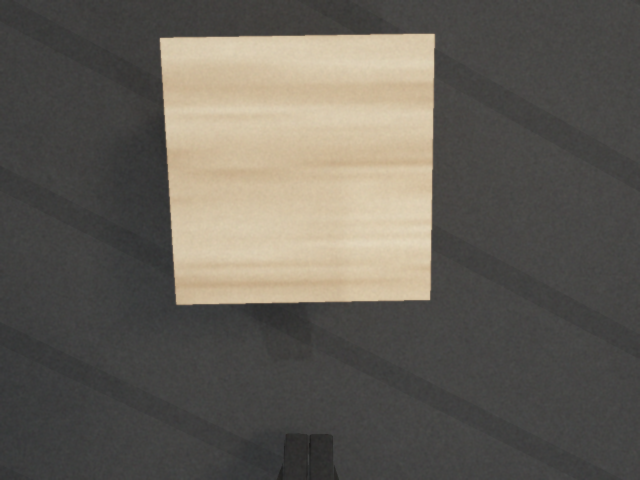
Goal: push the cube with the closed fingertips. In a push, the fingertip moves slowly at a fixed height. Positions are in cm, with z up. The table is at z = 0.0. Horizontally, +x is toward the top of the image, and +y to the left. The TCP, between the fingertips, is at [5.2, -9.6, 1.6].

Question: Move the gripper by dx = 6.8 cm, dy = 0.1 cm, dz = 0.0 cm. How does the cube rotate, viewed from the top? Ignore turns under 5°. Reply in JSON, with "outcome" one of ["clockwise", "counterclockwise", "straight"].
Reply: {"outcome": "straight"}
